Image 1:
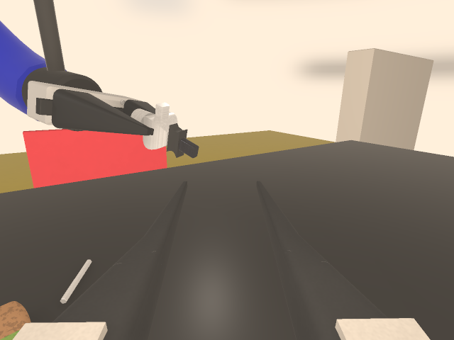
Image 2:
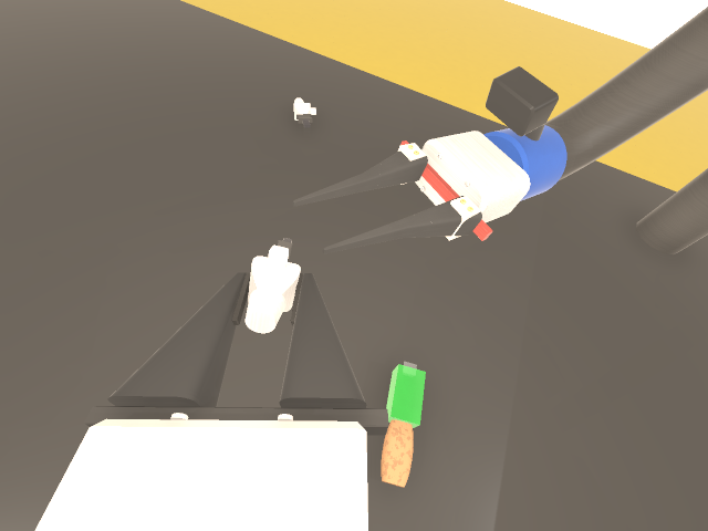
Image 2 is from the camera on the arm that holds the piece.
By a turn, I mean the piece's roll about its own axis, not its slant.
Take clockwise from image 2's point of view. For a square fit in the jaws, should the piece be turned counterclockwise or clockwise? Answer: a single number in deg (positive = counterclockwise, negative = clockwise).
16

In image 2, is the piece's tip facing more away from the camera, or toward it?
away

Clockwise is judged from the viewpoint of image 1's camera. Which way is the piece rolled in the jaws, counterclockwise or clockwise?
counterclockwise
